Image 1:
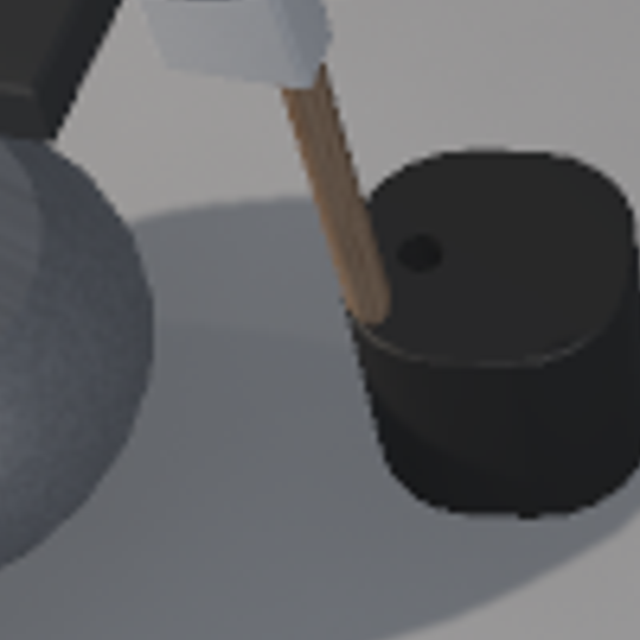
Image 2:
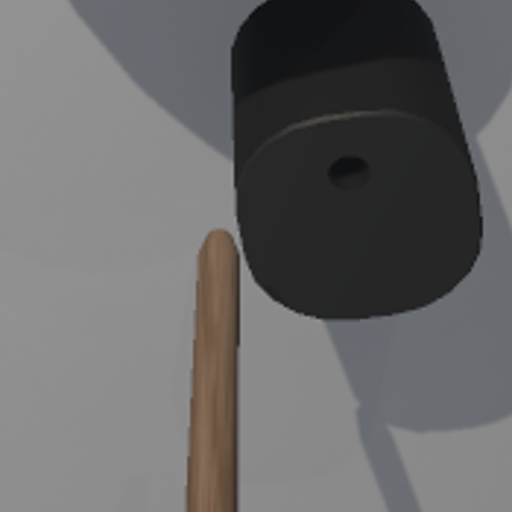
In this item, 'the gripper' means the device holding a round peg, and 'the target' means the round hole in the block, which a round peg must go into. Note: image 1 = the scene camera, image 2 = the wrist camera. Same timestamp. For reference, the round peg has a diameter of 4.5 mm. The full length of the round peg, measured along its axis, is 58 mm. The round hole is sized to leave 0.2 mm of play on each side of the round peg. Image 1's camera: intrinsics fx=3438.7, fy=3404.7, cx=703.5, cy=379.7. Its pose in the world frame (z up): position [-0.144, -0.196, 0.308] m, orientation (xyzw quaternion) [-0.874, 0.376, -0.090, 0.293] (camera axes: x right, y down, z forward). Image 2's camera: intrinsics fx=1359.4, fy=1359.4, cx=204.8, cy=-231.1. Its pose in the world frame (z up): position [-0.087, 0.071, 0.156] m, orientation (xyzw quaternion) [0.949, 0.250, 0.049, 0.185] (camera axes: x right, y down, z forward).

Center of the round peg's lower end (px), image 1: [372, 312]
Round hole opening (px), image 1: [421, 253]
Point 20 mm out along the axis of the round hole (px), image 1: [394, 130]
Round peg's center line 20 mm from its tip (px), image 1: [336, 191]
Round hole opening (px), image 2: [349, 173]
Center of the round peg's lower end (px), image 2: [219, 239]
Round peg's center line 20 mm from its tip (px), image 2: [215, 383]
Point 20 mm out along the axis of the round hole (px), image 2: [368, 302]
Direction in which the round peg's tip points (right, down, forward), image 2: [0.03, -0.36, 0.93]
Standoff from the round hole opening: 9.7 mm
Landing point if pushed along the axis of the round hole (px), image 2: [218, 181]
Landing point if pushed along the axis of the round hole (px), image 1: [386, 369]
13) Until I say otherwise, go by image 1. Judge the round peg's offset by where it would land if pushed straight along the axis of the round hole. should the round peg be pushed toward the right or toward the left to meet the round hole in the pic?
toward the right
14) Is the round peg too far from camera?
No
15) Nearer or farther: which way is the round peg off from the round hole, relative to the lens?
Nearer
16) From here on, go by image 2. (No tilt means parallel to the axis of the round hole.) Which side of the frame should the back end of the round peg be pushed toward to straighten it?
Right
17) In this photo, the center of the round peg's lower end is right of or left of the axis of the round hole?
Left
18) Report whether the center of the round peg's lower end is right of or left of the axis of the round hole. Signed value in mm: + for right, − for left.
-15.1
